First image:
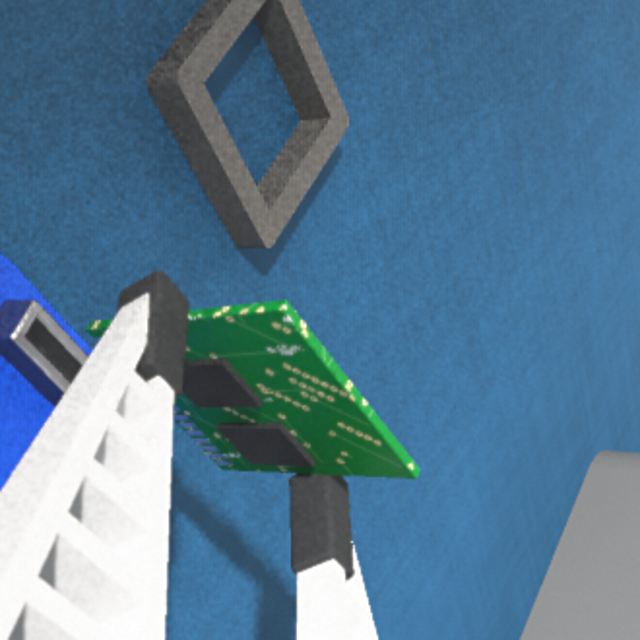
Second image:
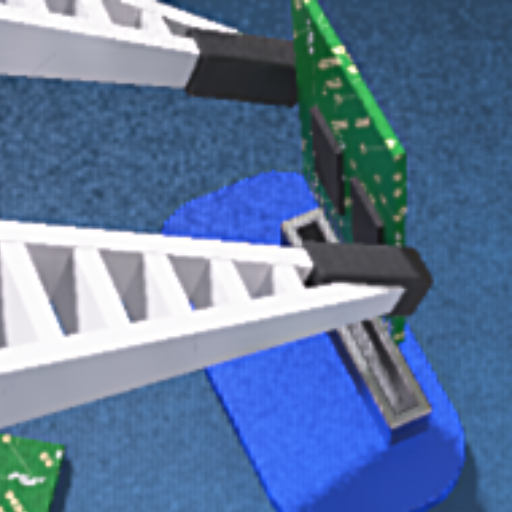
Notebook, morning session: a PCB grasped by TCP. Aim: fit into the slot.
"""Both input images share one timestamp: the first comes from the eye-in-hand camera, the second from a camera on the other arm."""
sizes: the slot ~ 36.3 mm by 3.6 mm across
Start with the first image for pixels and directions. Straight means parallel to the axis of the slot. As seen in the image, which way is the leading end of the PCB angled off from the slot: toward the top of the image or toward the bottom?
bottom
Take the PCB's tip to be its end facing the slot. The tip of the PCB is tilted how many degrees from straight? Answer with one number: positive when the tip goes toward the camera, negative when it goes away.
-7.5°
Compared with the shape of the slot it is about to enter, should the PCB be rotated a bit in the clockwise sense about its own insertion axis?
No
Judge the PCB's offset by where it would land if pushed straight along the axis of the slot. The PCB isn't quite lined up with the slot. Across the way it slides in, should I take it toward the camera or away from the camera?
away
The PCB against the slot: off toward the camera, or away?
toward the camera
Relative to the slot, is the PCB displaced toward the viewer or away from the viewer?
Toward the viewer
